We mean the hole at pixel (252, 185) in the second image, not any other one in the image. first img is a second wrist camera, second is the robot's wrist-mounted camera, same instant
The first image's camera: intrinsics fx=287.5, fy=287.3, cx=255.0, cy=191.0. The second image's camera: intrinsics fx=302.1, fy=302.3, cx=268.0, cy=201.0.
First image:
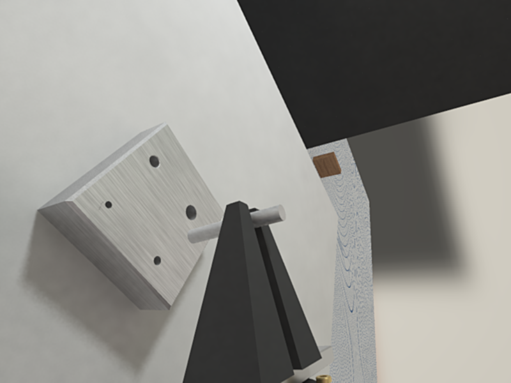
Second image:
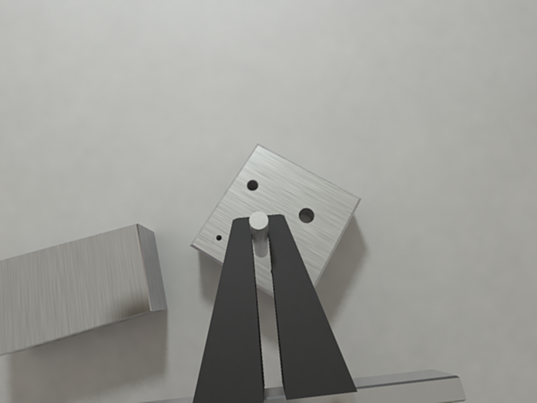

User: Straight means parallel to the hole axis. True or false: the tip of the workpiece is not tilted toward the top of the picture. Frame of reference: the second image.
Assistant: True
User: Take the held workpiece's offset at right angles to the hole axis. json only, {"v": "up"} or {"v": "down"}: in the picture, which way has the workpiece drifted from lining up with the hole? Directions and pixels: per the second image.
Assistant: {"v": "down"}
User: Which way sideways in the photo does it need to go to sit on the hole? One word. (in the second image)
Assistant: left
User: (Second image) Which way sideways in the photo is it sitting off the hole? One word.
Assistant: right
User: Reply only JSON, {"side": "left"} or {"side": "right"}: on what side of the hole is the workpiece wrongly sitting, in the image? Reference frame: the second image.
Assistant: {"side": "right"}
